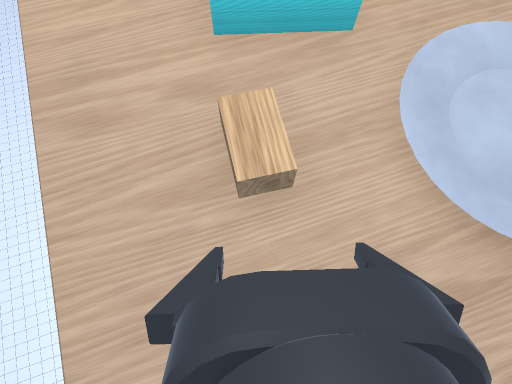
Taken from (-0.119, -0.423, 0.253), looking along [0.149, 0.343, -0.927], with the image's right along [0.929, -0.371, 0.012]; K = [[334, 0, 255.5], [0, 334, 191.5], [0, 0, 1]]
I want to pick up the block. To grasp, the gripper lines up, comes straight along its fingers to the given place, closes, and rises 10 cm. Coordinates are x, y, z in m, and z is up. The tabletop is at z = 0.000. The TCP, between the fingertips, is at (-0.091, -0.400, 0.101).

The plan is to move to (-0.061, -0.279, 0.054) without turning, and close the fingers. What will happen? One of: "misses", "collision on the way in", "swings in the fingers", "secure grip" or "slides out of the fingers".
misses

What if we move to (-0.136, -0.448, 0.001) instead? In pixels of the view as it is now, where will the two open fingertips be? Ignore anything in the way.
(196, 377) and (286, 374)

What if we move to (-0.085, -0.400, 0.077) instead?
(238, 259) and (351, 255)

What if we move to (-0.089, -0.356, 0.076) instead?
(204, 190) and (309, 187)

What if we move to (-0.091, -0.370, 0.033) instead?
(216, 233) and (305, 231)

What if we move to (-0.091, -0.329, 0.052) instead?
(193, 169) and (283, 167)

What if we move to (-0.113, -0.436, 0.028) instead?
(218, 345) and (316, 342)

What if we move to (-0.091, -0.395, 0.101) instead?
(219, 244) and (349, 240)

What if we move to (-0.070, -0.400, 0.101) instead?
(265, 237) and (394, 234)
